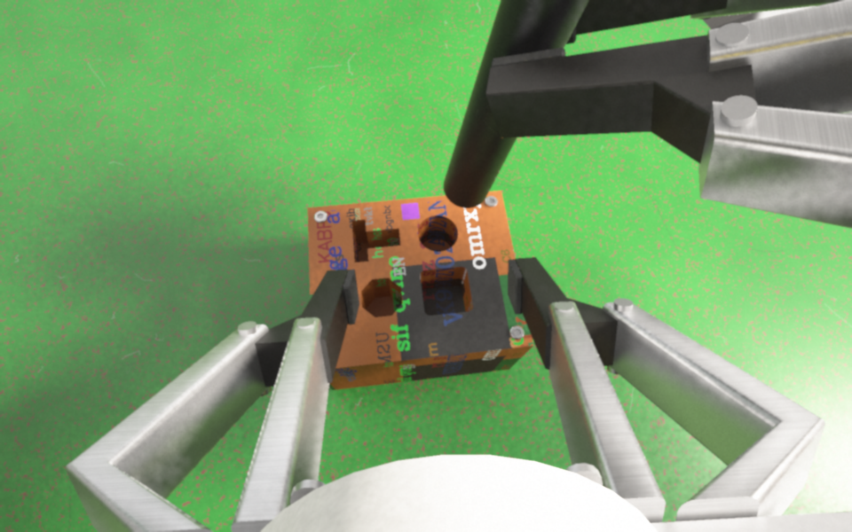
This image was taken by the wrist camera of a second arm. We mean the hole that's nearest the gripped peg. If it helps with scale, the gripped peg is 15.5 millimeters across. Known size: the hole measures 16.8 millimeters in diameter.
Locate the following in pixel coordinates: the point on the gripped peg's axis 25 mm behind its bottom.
(481, 149)
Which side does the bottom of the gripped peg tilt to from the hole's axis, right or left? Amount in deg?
5.7° left
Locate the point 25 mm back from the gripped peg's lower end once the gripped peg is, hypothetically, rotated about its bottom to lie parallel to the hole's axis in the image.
(473, 143)
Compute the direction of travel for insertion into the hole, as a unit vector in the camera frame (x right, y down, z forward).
[-0.03, 0.38, 0.92]
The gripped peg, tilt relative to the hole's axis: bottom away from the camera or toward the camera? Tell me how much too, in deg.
3.5° away
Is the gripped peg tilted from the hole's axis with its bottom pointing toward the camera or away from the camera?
away
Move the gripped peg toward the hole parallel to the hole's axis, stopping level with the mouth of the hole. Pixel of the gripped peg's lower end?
(455, 236)
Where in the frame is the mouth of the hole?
(437, 233)
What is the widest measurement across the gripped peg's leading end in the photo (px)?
39
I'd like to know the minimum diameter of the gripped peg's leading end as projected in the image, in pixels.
34
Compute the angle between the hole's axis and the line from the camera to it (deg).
26.9
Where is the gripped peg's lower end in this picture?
(465, 189)
